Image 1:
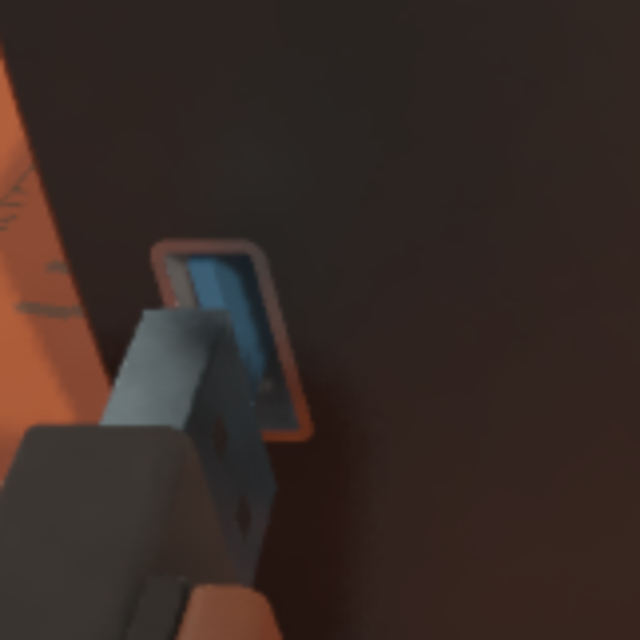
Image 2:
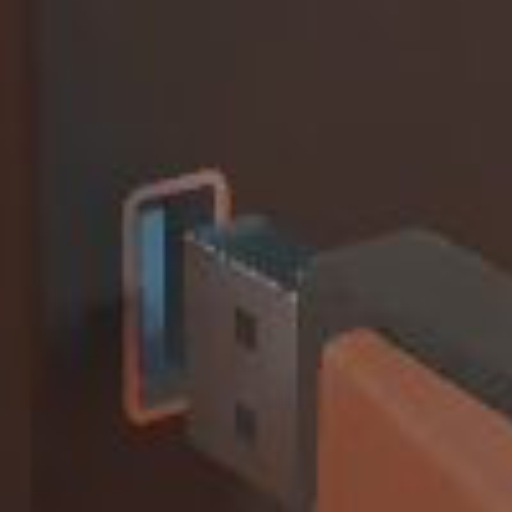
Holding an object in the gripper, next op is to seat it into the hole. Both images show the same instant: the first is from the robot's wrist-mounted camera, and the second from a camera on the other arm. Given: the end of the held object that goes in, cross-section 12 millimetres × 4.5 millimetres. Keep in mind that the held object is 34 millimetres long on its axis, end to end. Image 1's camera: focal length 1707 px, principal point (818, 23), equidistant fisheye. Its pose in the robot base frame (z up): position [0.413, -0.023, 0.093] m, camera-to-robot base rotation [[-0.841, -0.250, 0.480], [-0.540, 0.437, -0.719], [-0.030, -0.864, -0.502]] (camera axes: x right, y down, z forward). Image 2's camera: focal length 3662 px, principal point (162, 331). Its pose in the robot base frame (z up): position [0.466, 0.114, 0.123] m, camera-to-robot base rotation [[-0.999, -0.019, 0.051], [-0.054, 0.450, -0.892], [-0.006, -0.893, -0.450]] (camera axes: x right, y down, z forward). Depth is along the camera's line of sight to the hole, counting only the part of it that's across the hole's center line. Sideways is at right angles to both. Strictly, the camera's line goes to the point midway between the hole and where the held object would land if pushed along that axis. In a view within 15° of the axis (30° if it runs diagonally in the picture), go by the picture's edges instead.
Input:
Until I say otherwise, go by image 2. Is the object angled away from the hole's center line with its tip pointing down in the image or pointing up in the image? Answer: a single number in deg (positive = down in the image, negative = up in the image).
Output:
3
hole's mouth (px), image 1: (233, 345)
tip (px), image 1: (212, 400)
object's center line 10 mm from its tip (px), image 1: (168, 540)
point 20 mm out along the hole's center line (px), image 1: (129, 638)
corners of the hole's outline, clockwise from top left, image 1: (162, 251), (250, 251), (301, 431), (218, 430)
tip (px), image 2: (218, 327)
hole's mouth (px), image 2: (175, 297)
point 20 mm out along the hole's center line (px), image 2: (387, 451)
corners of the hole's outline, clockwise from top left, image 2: (135, 201), (214, 181), (214, 389), (137, 411)
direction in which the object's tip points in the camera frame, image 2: [-0.55, -0.34, 0.76]
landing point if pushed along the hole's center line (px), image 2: (175, 295)
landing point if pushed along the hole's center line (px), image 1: (232, 343)
